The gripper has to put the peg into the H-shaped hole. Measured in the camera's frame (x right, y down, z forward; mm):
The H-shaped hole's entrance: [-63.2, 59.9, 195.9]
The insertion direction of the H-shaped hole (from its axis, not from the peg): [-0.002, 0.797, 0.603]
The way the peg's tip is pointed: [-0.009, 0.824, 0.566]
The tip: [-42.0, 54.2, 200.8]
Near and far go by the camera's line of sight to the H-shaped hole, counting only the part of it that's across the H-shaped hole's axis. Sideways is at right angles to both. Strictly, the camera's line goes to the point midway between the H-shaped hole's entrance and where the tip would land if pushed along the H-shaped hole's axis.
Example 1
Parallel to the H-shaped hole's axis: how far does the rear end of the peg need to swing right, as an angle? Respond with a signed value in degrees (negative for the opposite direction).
-1

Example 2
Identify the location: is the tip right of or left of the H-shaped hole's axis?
right

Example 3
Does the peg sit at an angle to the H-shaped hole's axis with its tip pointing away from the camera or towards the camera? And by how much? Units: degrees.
2 degrees towards
